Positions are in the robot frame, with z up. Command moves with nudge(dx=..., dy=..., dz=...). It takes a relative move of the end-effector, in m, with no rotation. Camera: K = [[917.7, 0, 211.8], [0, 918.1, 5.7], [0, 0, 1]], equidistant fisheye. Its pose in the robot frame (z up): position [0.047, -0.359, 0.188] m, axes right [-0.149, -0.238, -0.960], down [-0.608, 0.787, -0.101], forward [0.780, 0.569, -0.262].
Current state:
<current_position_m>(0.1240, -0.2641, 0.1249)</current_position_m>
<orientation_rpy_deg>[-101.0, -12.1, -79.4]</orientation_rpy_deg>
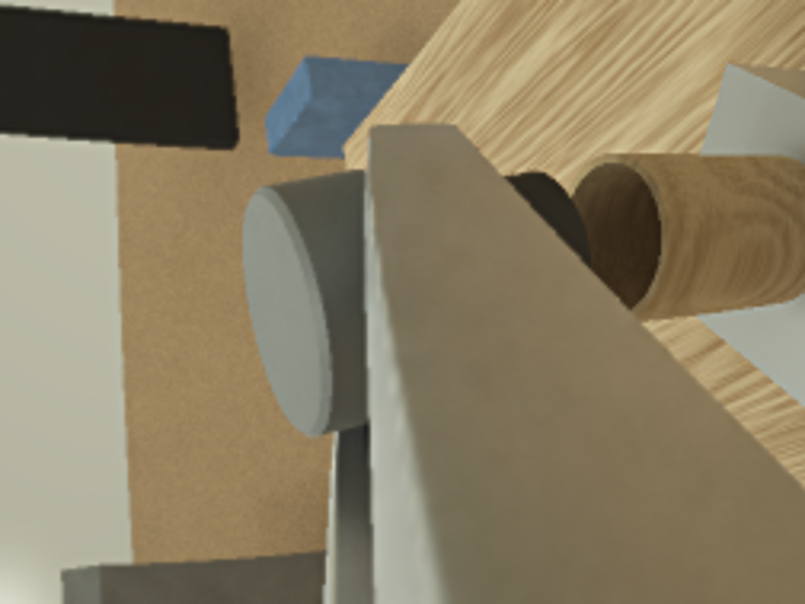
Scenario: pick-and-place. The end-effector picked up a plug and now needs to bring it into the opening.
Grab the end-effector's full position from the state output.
(0.1240, -0.2641, 0.1249)
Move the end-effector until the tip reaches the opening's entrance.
nudge(dx=0.0052, dy=0.0050, dz=-0.0190)
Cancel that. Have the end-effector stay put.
nudge(dx=0.0000, dy=0.0000, dz=0.0000)
